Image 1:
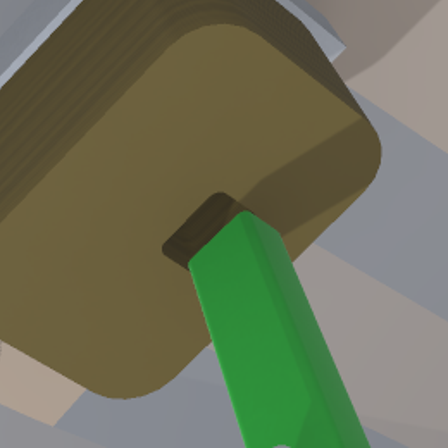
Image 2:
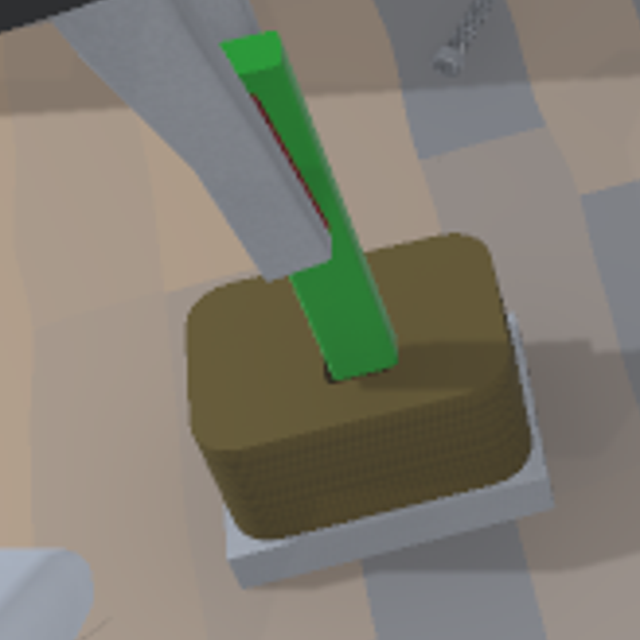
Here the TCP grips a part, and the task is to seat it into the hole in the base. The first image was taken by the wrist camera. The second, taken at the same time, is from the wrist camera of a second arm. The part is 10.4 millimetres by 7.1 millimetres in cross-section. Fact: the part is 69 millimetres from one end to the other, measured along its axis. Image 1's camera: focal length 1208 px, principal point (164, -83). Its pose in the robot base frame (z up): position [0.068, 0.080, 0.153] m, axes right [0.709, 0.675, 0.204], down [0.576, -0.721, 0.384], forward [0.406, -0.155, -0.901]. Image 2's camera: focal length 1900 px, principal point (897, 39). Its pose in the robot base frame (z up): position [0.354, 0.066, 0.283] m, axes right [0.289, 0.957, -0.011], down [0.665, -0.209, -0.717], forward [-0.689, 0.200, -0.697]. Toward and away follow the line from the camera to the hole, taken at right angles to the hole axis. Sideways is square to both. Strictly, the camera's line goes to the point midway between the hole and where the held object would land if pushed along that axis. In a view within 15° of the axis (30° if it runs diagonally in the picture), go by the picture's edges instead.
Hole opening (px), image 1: (209, 234)
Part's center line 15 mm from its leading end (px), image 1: (267, 340)
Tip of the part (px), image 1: (234, 250)
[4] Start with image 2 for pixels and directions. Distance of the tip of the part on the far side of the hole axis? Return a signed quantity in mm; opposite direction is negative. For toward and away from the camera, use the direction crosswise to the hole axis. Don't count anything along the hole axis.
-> -2.3
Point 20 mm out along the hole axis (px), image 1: (253, 349)
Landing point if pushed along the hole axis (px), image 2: (368, 366)
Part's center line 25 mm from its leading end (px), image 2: (324, 258)
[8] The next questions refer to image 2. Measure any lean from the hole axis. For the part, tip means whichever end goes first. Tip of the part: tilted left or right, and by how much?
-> Right by 2°
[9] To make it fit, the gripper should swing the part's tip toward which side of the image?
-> Left
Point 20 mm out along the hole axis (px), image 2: (331, 280)
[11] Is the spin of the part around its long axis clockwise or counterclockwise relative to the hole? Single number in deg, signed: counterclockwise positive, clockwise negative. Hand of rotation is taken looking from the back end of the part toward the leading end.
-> 0
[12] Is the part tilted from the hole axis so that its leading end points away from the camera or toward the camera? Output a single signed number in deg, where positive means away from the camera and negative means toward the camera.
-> 0
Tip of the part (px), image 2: (364, 355)
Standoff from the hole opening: 2.9 mm
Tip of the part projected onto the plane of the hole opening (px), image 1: (228, 235)
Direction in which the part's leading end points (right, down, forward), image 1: [-0.19, -0.41, 0.89]
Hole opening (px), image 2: (358, 358)
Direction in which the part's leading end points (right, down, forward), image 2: [0.04, 0.70, 0.71]
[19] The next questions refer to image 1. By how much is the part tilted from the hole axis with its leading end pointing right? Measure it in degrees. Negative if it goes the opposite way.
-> 1
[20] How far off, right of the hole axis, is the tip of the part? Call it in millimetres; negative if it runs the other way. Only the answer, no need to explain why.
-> 2.1
